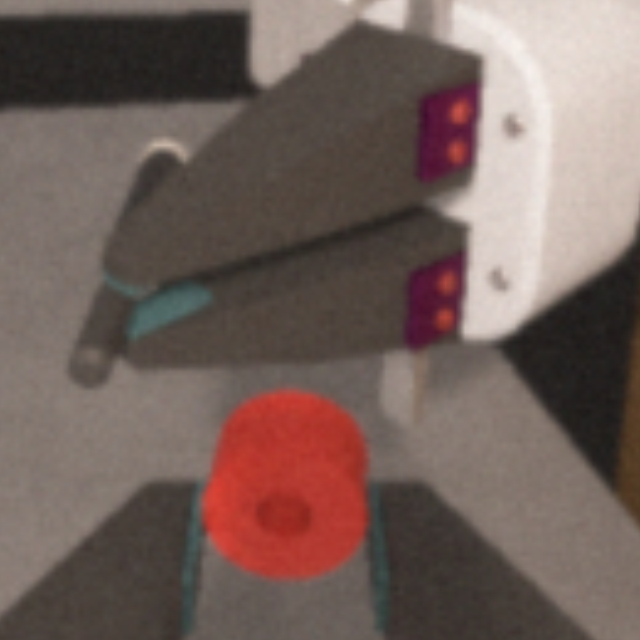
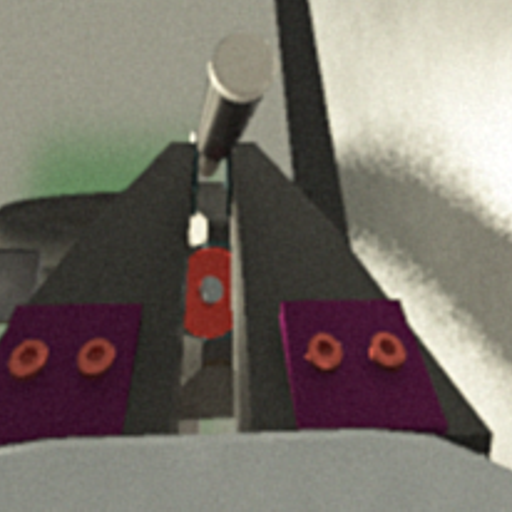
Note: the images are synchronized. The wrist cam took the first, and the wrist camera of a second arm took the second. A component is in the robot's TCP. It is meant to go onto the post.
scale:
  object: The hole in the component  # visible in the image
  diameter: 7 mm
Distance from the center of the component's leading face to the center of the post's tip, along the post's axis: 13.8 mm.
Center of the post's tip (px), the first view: (87, 373)
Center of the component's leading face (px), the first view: (292, 453)
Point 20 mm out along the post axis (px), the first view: (55, 462)
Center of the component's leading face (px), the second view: (210, 291)
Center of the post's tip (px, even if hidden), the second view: (207, 165)
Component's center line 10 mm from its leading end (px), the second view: (212, 287)
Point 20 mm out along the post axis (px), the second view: (203, 177)
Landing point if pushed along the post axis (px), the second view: (213, 292)
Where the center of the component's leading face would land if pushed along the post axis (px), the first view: (293, 393)
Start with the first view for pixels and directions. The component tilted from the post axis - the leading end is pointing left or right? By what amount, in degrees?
Right, 4 degrees
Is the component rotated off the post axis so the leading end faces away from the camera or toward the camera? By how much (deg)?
Toward, 8 degrees
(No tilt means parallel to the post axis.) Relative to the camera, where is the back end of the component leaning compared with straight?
Away from the camera
